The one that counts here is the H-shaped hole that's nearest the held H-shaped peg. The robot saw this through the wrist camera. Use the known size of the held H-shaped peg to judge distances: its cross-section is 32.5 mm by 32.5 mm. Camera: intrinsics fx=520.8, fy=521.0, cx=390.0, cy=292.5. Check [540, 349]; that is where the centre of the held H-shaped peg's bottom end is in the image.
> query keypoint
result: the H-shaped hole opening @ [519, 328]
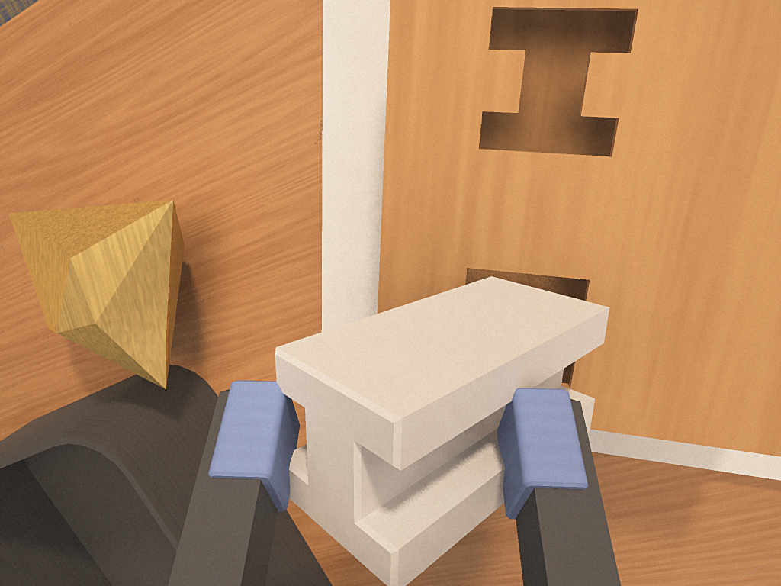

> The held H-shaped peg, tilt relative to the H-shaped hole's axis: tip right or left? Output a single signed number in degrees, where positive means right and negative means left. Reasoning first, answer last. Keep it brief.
Tip at [540, 349]
50 mm back along its center line: [407, 421]
If it were straight, that would be at [561, 469]
The difference has a component of 150.5 px left
At about 5.45 px/mm, that's 150.5 / 5.45 = 27.6 mm
Its rear end leans asin(27.6 / 50) = 34° that way, so its tip points right
So: 34
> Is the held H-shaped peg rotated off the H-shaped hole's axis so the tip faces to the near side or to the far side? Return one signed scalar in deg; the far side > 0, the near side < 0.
8
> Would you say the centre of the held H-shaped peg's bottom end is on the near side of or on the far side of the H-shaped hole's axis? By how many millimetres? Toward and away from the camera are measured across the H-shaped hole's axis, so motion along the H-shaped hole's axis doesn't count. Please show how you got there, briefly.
Tip at [540, 349], H-shaped hole at [519, 328]
Gap along the axis ≈ 12.6 mm
Pushed straight in, it lands at [537, 330]
Its miss has a component of 3.7 px to the far side
Scale that way ≈ 3.28 px/mm
Offset = 3.7 / 3.28 = 1.1 mm
So: Far side, 1.1 mm
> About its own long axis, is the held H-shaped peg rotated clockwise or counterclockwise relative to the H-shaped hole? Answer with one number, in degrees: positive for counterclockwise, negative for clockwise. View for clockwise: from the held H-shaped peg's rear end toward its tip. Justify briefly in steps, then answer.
Across its tip, its midline runs from [534, 401] to [547, 293]
Matched to the H-shaped hole, that would run from [532, 400] to [548, 293]
So it's rolled about 2° counterclockwise
So: 2
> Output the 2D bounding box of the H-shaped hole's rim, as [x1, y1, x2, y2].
[457, 268, 587, 387]
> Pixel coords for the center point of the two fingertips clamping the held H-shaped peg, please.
[398, 407]
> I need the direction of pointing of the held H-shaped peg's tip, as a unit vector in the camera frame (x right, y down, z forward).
[0.72, -0.21, 0.67]
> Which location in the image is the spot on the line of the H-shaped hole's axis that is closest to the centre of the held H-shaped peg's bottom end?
[521, 347]
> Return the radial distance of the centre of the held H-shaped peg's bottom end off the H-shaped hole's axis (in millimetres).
4.9 mm
